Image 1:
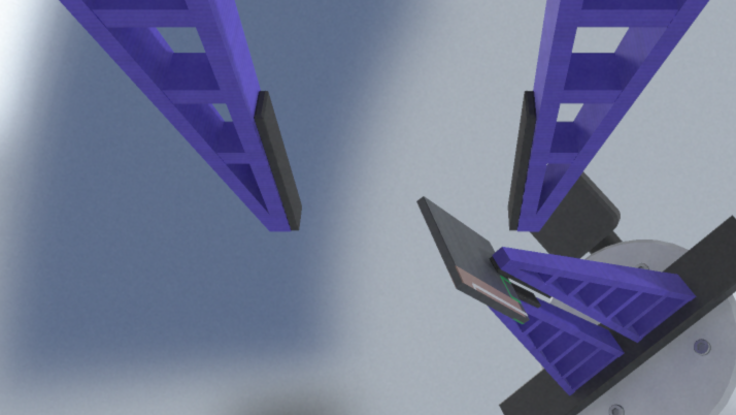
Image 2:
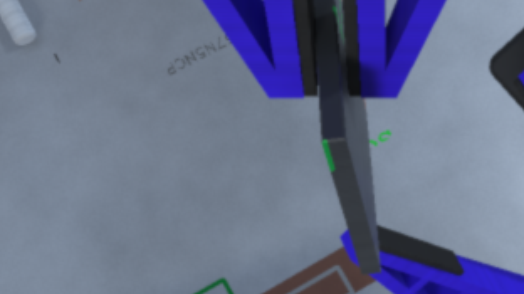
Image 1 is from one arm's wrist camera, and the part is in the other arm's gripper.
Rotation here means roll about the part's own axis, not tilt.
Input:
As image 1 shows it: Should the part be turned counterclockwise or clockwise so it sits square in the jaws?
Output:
counterclockwise
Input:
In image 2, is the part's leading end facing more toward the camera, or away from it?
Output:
away
